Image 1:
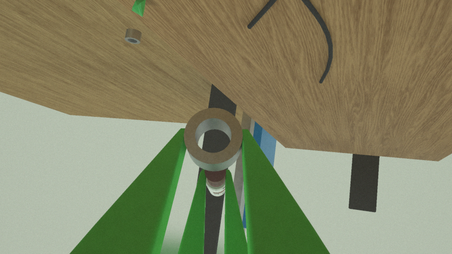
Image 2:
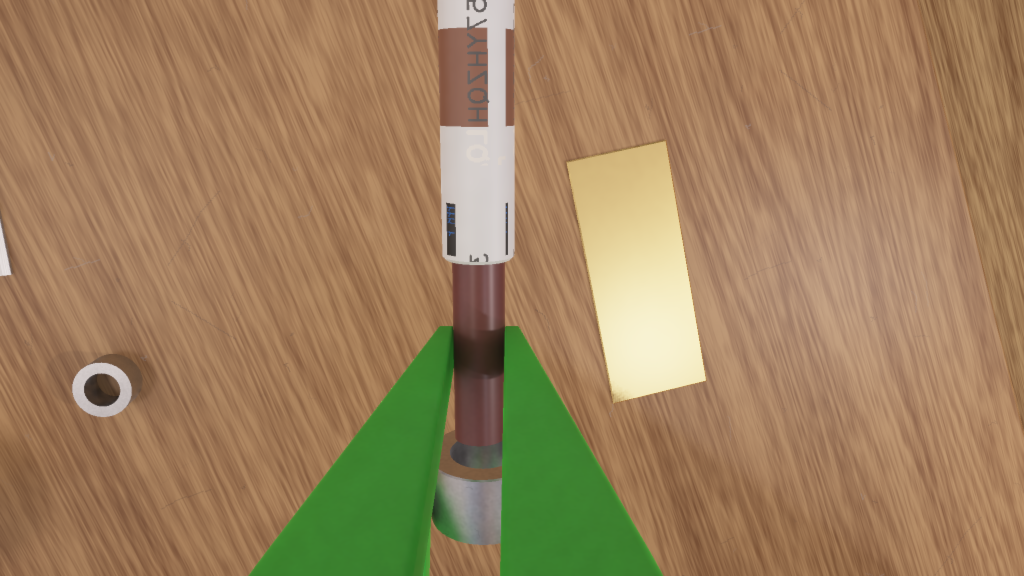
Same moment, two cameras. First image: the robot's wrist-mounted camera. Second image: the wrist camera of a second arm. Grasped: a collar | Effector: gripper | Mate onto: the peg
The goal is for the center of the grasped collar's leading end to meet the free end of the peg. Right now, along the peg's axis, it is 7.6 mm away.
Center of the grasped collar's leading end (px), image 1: (214, 144)
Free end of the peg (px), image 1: (215, 171)
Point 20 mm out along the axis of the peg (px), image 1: (214, 165)
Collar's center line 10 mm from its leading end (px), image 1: (213, 138)
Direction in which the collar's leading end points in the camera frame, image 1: [0.00, 0.31, 0.95]
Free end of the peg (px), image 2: (480, 435)
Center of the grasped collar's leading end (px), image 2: (484, 450)
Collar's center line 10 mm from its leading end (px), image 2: (486, 493)
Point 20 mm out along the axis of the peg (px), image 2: (481, 533)
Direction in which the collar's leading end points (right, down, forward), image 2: [-0.02, -0.95, -0.32]
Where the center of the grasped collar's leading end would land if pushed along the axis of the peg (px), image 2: (484, 415)
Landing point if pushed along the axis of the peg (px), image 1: (214, 148)
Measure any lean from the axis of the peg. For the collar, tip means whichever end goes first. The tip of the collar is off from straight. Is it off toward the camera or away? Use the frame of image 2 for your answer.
toward
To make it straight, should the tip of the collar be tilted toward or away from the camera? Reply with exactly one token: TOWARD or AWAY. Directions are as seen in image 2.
AWAY
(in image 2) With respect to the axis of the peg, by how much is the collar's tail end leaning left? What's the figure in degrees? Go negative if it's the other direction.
-1
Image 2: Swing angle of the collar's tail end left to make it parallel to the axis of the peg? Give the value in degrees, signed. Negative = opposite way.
1
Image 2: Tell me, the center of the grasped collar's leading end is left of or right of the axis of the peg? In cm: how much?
0.1 cm right
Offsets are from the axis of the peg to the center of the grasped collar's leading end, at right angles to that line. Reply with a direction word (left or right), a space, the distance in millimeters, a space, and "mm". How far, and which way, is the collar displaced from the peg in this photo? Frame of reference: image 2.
right 1 mm
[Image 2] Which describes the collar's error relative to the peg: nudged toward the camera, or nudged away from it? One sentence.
It's nudged away from the camera.
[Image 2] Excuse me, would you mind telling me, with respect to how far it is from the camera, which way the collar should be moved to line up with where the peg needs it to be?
Nearer the camera
